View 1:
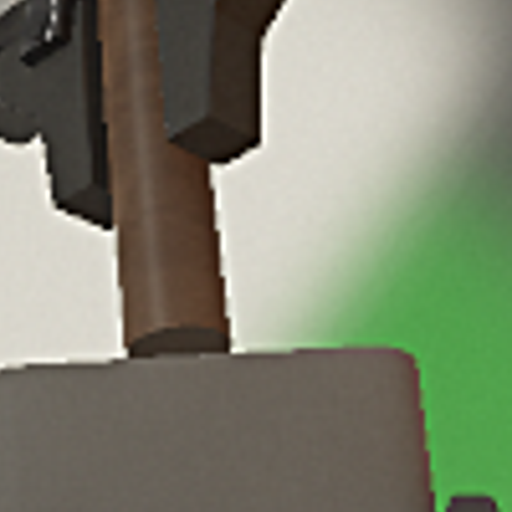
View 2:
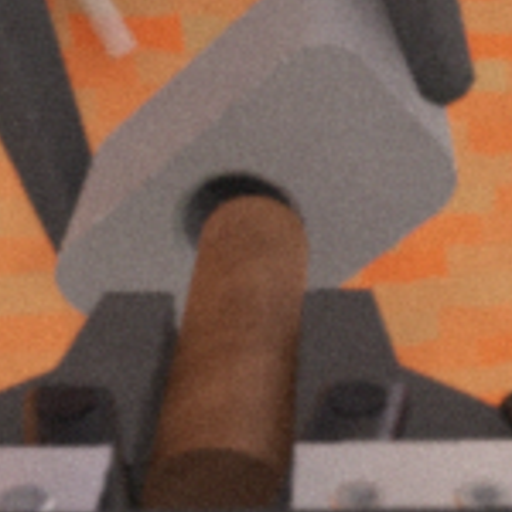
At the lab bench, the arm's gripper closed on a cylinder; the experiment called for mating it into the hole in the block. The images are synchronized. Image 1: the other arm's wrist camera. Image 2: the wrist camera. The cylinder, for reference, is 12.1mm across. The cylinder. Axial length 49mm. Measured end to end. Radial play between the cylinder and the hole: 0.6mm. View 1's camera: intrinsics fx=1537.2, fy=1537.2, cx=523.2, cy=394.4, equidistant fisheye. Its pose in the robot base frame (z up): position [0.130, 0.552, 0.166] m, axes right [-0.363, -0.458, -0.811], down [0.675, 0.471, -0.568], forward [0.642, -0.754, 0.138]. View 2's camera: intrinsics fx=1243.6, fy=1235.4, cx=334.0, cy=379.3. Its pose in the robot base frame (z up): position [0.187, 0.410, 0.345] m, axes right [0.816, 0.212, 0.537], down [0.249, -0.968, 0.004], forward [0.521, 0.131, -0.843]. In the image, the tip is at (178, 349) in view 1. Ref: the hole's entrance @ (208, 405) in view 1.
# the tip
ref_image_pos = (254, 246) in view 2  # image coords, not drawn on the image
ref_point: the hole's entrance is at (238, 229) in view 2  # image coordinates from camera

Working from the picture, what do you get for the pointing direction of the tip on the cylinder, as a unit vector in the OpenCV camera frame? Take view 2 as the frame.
[0.00, -0.52, 0.85]

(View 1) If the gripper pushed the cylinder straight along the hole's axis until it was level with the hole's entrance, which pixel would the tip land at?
(181, 407)

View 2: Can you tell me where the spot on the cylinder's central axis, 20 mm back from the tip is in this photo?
(242, 333)

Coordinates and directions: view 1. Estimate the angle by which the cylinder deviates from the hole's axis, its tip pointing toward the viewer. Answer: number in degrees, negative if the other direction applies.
-4

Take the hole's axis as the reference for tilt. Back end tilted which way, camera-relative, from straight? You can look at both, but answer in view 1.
Toward the camera.

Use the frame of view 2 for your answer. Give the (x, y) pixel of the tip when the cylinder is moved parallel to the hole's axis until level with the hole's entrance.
(257, 215)

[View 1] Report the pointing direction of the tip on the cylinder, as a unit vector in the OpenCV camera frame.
[0.19, 0.91, -0.36]

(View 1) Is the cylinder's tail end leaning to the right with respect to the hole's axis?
No

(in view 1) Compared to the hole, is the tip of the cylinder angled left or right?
Right.

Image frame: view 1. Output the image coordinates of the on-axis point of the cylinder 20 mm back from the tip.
(162, 195)

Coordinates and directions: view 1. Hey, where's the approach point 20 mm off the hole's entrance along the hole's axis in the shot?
(200, 249)

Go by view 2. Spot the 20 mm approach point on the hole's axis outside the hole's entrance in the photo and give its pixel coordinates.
(226, 325)

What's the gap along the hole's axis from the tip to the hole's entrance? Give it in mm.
7.1 mm

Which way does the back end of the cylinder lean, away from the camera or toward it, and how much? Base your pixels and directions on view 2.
Toward the camera, 5 degrees.

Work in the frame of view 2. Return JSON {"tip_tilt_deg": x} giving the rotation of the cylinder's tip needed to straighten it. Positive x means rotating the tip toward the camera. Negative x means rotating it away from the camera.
{"tip_tilt_deg": 5}
